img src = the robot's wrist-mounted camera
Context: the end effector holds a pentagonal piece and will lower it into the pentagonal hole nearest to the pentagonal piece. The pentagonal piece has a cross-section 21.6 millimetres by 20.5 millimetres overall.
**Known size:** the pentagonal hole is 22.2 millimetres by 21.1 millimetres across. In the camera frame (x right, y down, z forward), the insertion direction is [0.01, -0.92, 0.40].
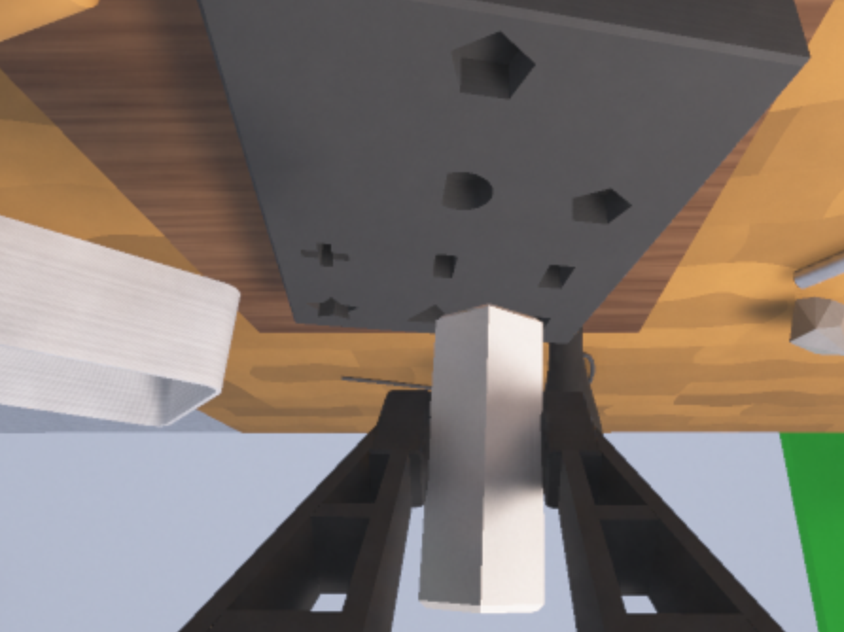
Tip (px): (488, 322)
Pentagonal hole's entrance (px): (491, 68)
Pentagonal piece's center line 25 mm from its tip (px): (485, 441)
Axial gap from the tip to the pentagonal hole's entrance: 72.1 mm
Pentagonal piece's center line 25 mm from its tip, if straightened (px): (488, 440)
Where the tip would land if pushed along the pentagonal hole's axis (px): (490, 68)

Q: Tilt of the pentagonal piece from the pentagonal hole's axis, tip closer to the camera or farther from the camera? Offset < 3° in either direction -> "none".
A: none

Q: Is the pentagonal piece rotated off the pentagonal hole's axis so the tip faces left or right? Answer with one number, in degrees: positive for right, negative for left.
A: 1

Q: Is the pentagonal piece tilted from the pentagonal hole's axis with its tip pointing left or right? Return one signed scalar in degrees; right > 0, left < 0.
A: 1

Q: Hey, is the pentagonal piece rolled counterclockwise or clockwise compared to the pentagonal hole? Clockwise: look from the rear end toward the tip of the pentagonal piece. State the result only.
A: Counterclockwise

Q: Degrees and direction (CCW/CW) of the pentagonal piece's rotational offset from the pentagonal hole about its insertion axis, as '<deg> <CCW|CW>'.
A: 10 CCW
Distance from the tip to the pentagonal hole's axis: 0.2 mm
